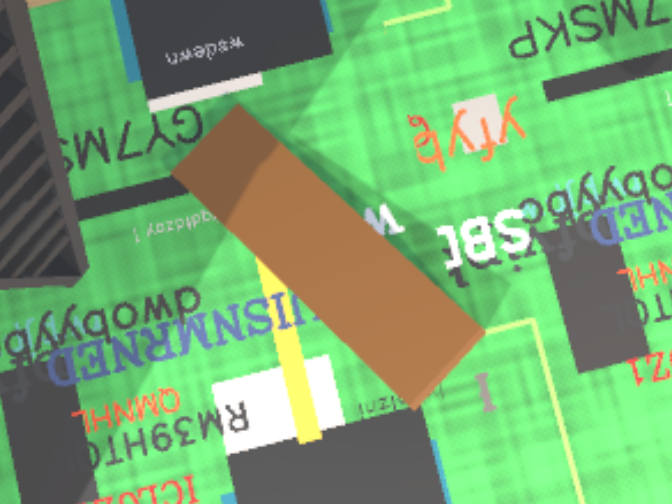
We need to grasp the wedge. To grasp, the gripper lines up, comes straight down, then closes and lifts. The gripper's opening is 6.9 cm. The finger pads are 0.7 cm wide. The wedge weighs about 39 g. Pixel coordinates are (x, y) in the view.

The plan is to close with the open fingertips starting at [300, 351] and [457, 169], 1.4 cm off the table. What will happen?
It's held firmly, and lifts cleanly.
